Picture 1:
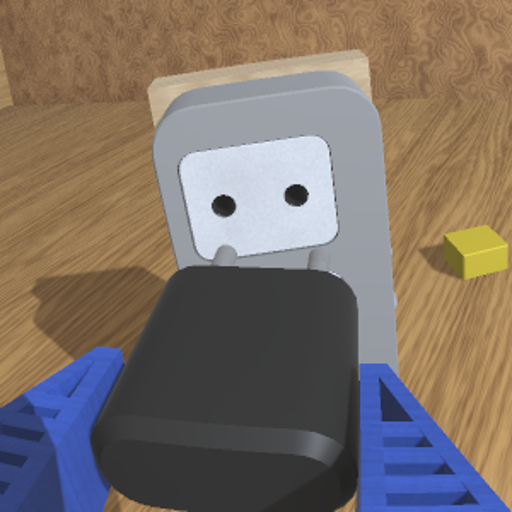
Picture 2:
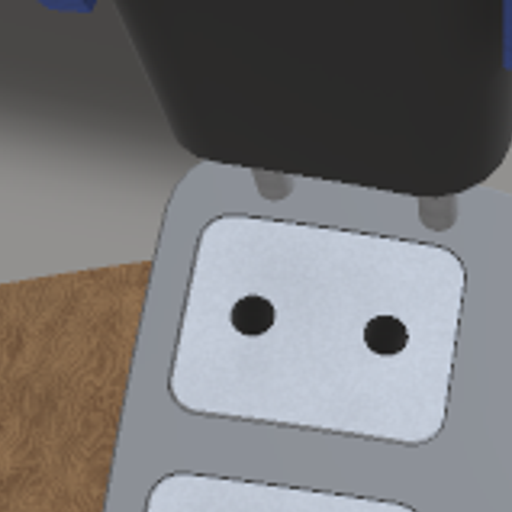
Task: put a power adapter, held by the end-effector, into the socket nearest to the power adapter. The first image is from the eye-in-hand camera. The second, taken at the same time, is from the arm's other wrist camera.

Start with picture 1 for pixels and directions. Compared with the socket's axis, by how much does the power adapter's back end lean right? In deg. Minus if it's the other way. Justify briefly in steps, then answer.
Tip at (272, 254)
50 mm back along its center line: (229, 430)
If it were straight, that would be at (292, 427)
The difference has a component of 62.6 px left
At about 7.45 px/mm, that's 62.6 / 7.45 = 8.4 mm
Its back end leans asin(8.4 / 50) = 10° that way, so its tip points right
=> -10

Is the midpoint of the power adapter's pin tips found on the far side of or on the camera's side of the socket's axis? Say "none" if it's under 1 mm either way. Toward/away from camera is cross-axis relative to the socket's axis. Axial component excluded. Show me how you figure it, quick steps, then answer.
Picture 1: tip at (272, 254), socket at (260, 200)
Picture 2: tip at (356, 200), socket at (319, 325)
Let g be the gap along the axis, d the offset away from picture 1's camera, and s the offset to the right in picture 1
s ≈ 1.9 mm
In picture 1 it looks 11.1 mm out along the axis: 0.39 g + 0.92 d - 0.01 s = 11.1
In picture 2 it looks 14.9 mm out along the axis: 0.36 g - 0.93 d - 0.11 s = 14.9
Solving: g = 34.9 mm, d = -2.7 mm
=> camera's side

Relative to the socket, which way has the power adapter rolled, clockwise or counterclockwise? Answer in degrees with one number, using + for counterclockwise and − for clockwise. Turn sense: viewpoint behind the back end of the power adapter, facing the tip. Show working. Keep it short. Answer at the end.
Across its tip, its midline runs from (217, 252) to (329, 256)
Matched to the socket, that would run from (218, 258) to (329, 250)
So it's rolled about 7° clockwise
=> -7

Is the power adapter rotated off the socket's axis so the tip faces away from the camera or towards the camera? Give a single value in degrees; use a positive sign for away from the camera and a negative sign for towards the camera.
0

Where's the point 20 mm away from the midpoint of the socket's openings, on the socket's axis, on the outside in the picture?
(262, 234)

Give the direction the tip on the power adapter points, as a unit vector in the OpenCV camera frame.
[0.04, -0.36, 0.93]

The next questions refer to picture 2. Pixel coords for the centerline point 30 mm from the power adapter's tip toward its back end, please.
(328, 48)

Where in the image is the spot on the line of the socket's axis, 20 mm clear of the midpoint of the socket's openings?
(327, 269)

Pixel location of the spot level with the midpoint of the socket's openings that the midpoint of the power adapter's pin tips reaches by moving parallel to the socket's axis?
(337, 311)

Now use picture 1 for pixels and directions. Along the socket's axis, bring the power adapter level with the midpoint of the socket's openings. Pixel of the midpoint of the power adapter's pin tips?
(266, 190)

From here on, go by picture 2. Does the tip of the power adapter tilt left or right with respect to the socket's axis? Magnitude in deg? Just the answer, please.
right, 10 degrees
